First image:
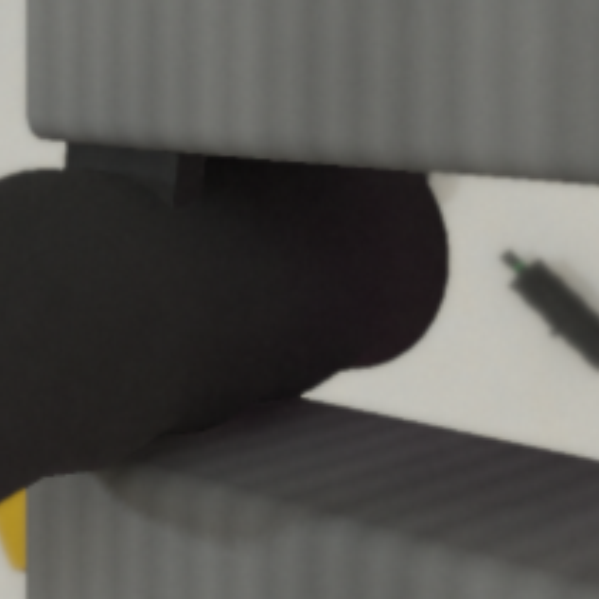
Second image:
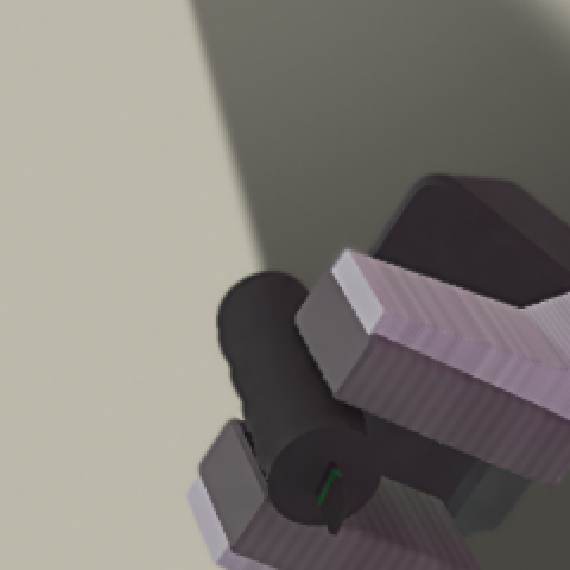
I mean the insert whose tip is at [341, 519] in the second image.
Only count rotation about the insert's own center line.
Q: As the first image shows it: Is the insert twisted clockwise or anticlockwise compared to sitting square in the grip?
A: clockwise
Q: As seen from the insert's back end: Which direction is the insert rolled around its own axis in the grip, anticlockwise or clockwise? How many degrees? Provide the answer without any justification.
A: clockwise, 9°
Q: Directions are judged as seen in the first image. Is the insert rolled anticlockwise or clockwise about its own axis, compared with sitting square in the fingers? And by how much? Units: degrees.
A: clockwise, 9°
